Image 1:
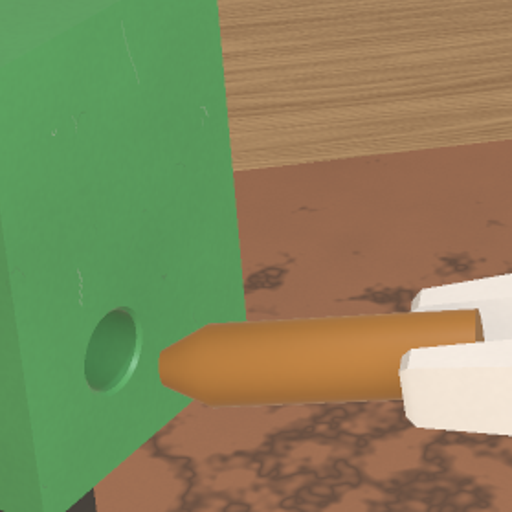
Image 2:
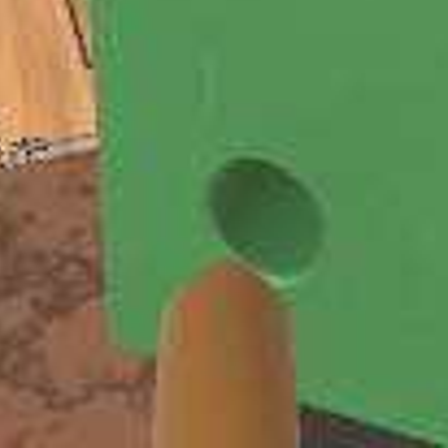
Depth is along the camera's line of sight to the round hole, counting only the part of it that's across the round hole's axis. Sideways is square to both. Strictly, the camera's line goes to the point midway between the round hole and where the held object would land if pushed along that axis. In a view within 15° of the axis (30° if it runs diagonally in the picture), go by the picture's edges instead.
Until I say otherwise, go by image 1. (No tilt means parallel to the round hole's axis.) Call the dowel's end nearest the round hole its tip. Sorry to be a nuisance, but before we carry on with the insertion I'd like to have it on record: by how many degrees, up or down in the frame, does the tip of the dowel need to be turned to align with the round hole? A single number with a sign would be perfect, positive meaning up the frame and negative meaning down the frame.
+20°
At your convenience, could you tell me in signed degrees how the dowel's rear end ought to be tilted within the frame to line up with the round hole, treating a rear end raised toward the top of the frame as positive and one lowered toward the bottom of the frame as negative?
-20°
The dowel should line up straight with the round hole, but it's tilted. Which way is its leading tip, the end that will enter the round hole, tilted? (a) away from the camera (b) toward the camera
b
